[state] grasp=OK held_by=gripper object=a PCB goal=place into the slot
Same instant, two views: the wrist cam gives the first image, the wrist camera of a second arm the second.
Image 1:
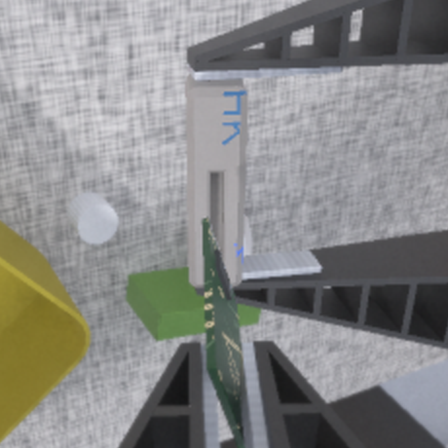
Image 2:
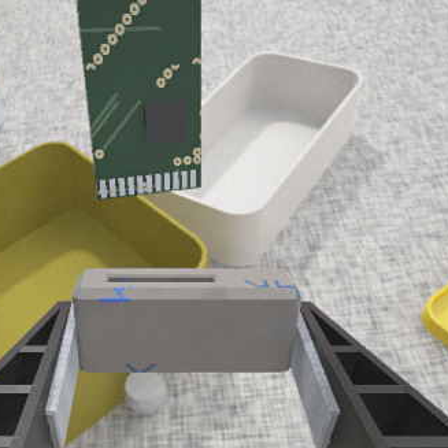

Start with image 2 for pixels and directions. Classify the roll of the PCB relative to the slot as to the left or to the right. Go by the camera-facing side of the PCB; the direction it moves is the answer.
Right
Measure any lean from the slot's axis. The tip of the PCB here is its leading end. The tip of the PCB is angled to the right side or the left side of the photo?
It is angled to the right side.
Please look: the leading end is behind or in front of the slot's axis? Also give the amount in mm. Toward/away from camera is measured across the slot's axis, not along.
Behind, 0.2 mm
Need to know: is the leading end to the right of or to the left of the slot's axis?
Left
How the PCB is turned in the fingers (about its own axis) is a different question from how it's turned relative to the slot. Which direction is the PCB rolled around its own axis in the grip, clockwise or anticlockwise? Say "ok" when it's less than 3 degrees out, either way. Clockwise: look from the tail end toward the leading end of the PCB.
Anticlockwise
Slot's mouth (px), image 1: x=217, y=220
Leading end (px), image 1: x=219, y=260
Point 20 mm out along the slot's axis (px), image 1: x=220, y=252
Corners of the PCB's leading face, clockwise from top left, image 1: x=201, y=218, x=208, y=216, x=236, y=299, x=230, y=301
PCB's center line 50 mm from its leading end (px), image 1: x=229, y=390
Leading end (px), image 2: x=150, y=193
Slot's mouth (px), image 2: x=160, y=278
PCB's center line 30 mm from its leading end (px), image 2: x=141, y=30
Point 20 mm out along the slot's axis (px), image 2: x=161, y=193
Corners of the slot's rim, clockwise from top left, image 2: x=108, y=275, x=213, y=275, x=214, y=281, x=107, y=281
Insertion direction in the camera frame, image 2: [0.00, 0.87, 0.50]
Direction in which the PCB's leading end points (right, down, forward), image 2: [0.05, 0.87, 0.48]
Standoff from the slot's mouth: 19.9 mm
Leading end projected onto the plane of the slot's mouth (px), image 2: x=151, y=277
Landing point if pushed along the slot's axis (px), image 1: x=216, y=228
